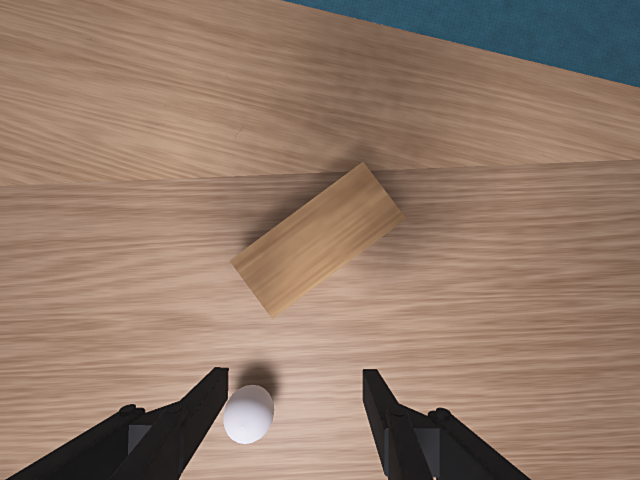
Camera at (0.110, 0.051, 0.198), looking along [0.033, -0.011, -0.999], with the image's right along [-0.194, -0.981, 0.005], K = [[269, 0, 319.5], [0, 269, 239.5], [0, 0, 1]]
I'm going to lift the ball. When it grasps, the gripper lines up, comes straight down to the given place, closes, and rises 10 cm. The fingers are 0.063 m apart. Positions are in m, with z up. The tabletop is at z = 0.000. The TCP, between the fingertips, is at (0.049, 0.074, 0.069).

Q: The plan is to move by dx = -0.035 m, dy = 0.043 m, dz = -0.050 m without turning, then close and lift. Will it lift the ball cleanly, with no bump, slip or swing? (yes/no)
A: yes

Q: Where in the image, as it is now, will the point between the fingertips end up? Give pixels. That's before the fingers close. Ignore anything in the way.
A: (247, 412)
